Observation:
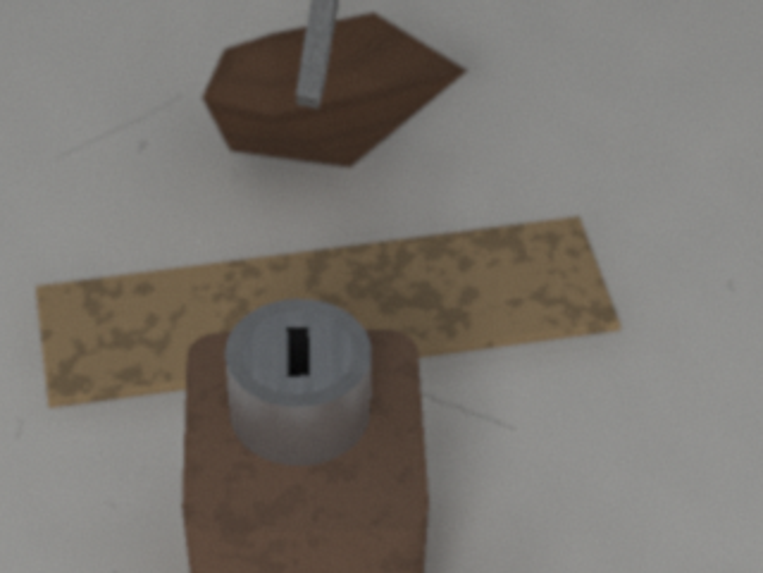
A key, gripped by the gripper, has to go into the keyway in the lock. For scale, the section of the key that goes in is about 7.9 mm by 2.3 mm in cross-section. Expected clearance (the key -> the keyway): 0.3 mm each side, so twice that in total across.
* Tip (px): (309, 100)
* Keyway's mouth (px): (298, 351)
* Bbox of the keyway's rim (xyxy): [286, 326, 310, 377]
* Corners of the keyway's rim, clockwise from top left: (286, 327), (309, 326), (310, 376), (287, 377)
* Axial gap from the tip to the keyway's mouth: 38.9 mm
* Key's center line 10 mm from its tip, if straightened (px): (308, 20)
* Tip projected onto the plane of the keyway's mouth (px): (313, 350)

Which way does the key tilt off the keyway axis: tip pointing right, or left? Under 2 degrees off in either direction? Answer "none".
Left

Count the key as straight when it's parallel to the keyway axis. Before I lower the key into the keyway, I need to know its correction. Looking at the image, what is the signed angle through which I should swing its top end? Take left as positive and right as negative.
9°

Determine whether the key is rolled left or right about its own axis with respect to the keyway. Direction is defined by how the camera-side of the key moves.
Left

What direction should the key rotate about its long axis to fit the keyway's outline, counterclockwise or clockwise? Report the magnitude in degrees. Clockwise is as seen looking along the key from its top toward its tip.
Counterclockwise, 11 degrees
